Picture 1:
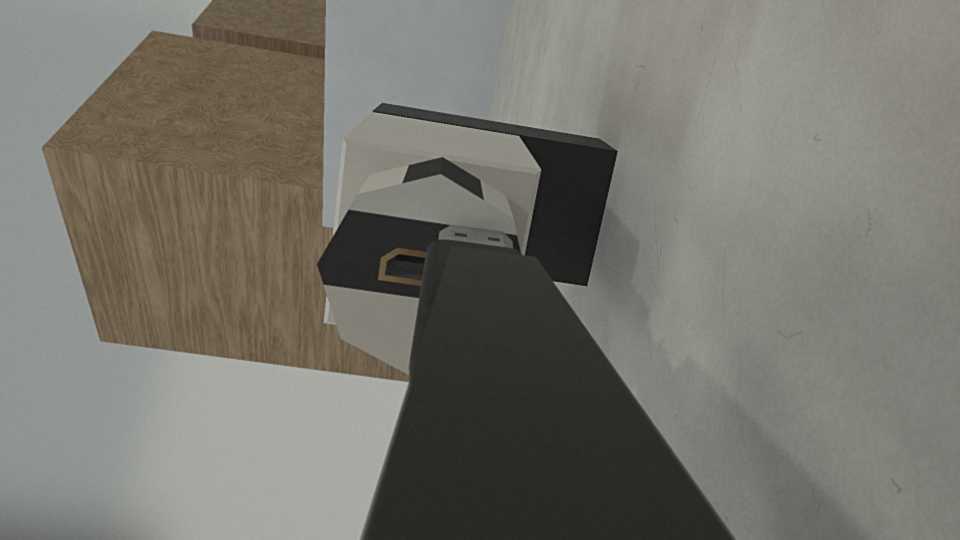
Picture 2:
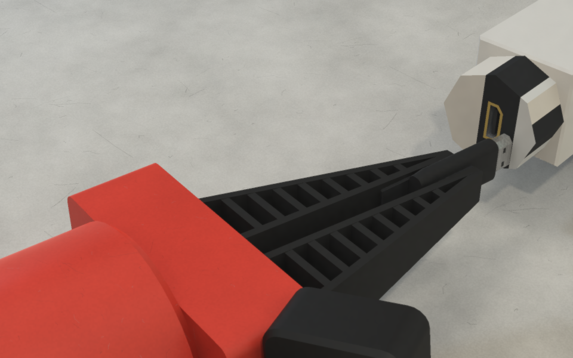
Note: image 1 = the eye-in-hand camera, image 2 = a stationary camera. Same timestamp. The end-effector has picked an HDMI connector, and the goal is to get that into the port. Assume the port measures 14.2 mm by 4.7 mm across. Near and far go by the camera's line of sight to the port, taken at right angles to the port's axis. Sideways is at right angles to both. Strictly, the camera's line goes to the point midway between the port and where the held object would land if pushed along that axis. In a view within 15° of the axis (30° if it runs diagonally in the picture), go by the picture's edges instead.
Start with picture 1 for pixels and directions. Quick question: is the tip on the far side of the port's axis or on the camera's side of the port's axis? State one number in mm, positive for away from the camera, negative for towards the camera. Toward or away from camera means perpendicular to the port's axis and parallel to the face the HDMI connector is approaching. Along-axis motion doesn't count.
-6.7
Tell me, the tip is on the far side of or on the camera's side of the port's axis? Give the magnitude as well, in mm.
Camera's side, 6.7 mm
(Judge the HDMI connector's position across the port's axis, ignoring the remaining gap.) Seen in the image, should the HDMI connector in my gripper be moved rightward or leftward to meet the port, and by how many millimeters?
Leftward, 10.0 mm
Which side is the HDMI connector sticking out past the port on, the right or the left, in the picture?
right
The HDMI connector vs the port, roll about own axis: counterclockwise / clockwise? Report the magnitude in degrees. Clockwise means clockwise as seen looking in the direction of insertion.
Counterclockwise, 1°
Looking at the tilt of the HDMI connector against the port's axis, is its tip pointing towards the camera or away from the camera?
Towards
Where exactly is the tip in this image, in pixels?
(475, 238)
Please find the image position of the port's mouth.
(422, 268)
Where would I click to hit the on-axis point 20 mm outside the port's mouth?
(417, 306)
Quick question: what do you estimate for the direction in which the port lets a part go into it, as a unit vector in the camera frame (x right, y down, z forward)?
[-0.03, -0.31, 0.95]
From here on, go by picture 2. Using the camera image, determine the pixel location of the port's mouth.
(493, 122)
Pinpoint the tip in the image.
(506, 151)
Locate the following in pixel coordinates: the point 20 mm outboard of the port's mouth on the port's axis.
(463, 143)
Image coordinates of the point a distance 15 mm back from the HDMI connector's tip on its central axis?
(479, 164)
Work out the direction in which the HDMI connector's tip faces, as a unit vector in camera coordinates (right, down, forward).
[0.80, -0.34, 0.50]
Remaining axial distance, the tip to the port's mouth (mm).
0.6 mm
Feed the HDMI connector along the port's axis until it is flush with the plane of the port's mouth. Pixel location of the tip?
(507, 150)
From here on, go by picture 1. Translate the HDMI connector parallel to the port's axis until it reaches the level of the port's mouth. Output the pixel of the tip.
(475, 237)
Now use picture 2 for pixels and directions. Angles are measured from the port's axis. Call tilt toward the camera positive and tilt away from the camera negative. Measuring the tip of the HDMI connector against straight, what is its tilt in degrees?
+6°
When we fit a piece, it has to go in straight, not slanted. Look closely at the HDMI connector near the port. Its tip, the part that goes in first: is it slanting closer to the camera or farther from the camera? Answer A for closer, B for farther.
A
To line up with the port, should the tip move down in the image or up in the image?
Up
